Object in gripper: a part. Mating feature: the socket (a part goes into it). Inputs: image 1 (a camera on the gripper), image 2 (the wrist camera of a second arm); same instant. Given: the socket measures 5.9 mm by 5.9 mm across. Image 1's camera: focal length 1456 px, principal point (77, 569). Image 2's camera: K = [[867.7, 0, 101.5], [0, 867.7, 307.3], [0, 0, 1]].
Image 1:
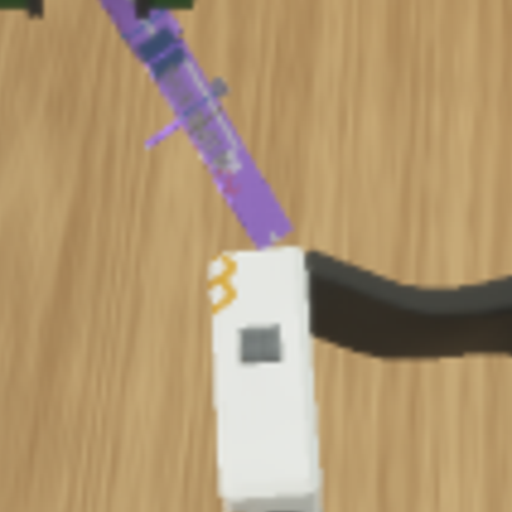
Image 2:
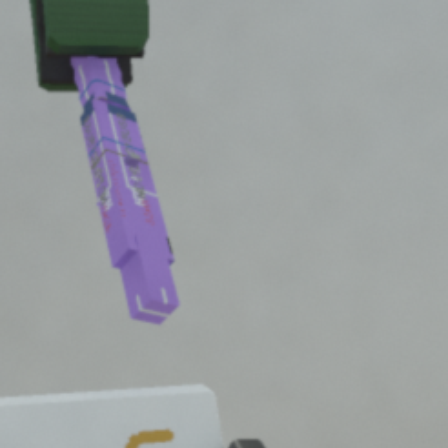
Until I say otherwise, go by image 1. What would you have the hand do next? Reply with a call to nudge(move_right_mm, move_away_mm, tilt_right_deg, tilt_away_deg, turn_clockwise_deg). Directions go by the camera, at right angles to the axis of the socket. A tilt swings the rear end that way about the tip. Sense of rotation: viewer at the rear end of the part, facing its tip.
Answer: nudge(-2.8, -10.4, 15, 1, 25)
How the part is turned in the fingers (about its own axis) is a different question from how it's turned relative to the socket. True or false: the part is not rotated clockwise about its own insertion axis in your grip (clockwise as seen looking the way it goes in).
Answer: True
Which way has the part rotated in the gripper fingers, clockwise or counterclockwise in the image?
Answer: Counterclockwise
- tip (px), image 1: (268, 228)
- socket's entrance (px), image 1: (259, 344)
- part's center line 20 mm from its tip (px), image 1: (217, 143)
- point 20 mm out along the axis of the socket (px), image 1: (250, 262)
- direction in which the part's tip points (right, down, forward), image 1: [0.42, 0.32, 0.85]
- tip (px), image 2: (155, 312)
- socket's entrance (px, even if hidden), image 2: (89, 401)
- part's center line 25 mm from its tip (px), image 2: (124, 185)
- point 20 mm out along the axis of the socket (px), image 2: (75, 269)
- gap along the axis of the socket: 11.8 mm
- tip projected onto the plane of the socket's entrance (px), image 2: (166, 392)
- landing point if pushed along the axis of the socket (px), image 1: (273, 278)
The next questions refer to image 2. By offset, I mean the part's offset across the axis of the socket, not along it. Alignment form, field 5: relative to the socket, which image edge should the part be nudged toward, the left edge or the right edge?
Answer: Left edge
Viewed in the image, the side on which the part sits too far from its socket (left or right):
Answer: Right
